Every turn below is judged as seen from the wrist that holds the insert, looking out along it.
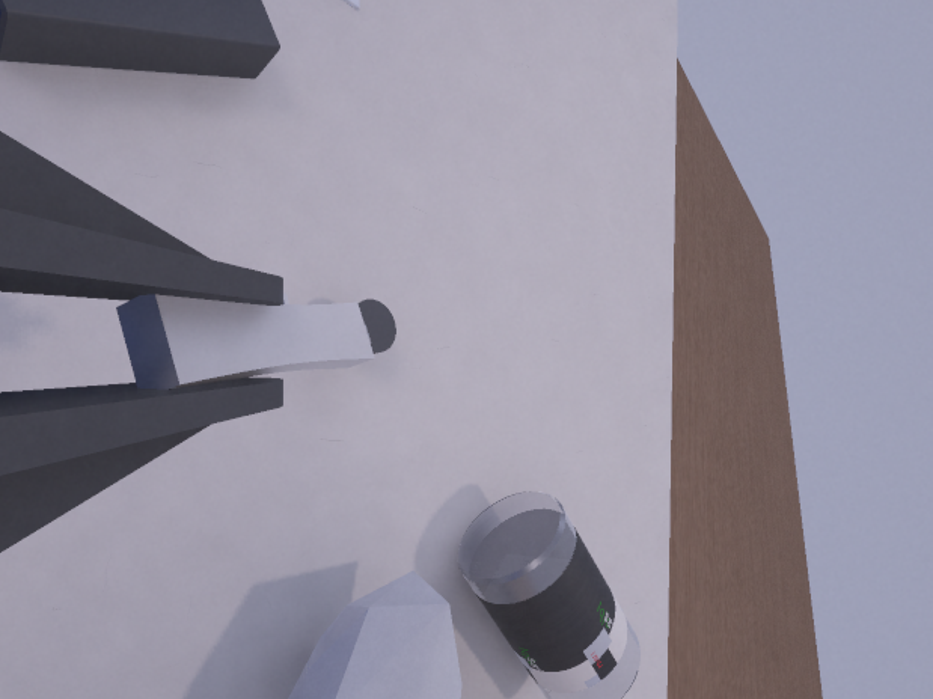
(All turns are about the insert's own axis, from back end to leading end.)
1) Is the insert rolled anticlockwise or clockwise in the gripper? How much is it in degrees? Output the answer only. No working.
Anticlockwise, 18°
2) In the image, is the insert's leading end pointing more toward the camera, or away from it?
Away
